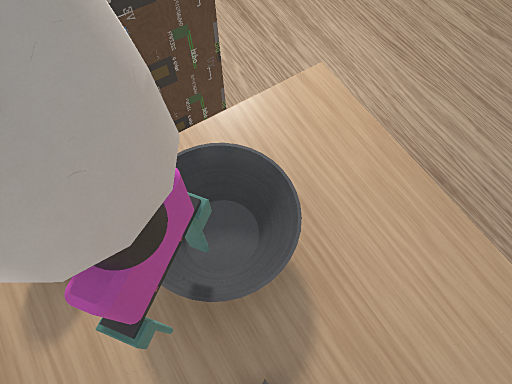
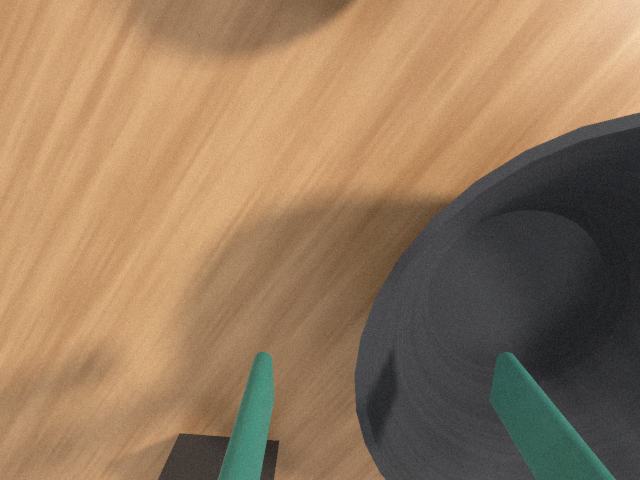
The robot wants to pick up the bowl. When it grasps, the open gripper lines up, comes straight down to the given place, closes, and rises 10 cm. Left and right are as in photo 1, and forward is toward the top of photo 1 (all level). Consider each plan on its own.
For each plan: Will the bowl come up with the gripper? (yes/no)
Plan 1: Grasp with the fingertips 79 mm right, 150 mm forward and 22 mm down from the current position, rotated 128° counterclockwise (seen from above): no
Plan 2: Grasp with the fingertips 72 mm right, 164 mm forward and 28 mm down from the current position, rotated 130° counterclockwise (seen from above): no
